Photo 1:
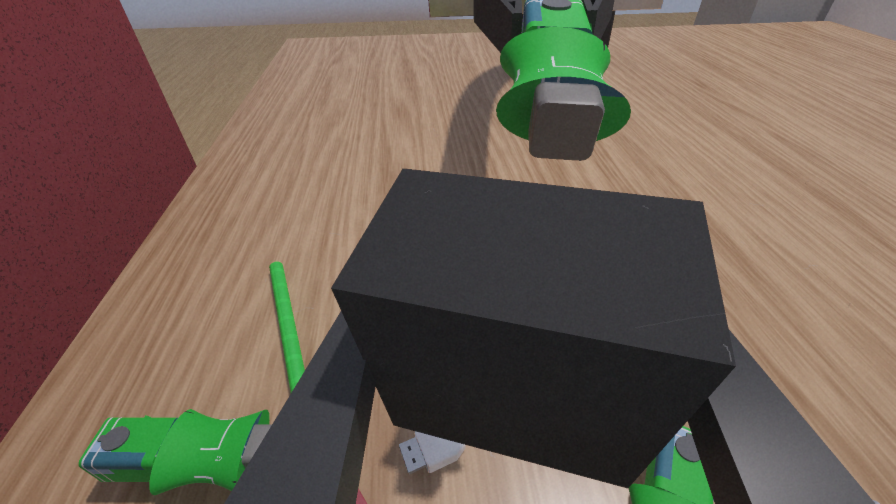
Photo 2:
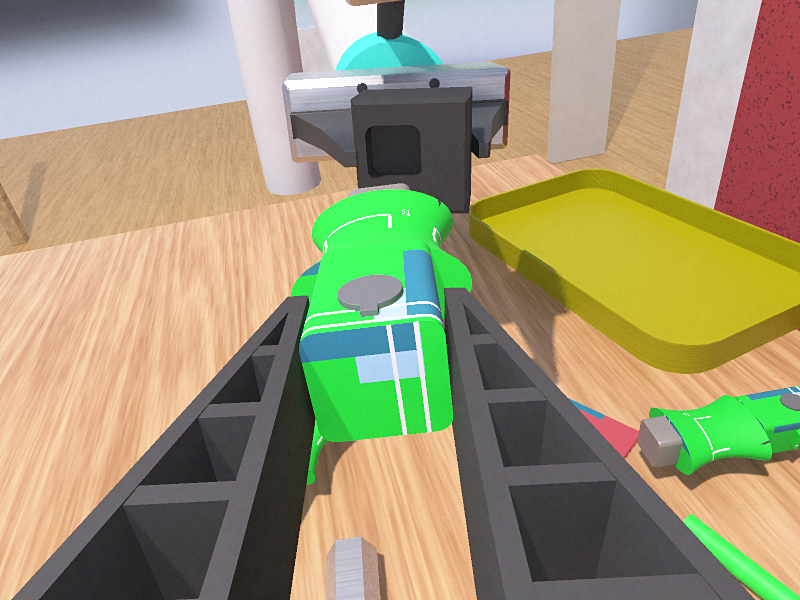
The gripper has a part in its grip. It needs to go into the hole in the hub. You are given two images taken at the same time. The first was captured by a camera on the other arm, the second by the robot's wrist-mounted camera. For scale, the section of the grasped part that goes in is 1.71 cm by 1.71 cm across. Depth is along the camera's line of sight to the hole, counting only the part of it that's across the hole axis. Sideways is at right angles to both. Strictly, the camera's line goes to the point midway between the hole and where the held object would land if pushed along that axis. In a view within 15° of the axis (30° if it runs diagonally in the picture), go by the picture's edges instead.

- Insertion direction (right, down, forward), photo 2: [0.14, -0.47, 0.87]

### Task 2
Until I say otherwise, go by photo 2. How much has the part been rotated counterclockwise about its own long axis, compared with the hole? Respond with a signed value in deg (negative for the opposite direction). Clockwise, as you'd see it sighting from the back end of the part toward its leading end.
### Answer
4

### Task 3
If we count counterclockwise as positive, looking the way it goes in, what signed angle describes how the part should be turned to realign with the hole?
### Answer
-4°
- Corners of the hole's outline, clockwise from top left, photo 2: x=364, y=125, x=420, y=124, x=421, y=180, x=368, y=181
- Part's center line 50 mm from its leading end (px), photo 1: x=553, y=55
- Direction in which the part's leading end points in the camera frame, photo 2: [-0.02, -0.47, 0.88]
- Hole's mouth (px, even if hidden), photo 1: x=569, y=268

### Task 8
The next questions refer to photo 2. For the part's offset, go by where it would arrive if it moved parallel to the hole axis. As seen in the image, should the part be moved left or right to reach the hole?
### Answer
Left

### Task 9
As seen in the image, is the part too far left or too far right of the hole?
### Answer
Too far right
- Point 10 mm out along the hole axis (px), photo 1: x=573, y=228

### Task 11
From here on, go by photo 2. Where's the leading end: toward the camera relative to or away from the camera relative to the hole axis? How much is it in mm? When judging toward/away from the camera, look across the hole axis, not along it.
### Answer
Away, 2 mm

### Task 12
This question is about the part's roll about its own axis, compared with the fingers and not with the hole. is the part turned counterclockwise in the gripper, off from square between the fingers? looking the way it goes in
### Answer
yes

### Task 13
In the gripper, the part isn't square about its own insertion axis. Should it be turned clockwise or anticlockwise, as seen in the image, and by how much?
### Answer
clockwise, 4°
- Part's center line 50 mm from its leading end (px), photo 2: x=380, y=300
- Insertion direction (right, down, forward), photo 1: [-0.27, 0.71, -0.65]
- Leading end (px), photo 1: x=565, y=133
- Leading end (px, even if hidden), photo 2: x=382, y=215
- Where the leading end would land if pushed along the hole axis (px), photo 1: x=539, y=281
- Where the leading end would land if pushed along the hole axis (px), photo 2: x=406, y=166
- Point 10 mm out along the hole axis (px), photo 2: x=388, y=161

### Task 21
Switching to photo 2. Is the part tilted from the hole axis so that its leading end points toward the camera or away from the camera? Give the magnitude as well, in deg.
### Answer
Away, 5 deg

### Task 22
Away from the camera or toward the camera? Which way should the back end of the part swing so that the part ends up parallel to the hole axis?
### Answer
Away
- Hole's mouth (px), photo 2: x=393, y=153

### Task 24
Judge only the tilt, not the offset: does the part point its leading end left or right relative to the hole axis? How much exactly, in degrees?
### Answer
Left, 8 deg

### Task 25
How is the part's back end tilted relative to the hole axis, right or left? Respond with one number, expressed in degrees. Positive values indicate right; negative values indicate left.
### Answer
8

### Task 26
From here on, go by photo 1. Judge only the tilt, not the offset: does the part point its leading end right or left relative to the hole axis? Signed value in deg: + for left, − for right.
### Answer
-9

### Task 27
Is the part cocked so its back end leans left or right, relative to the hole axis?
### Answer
Left
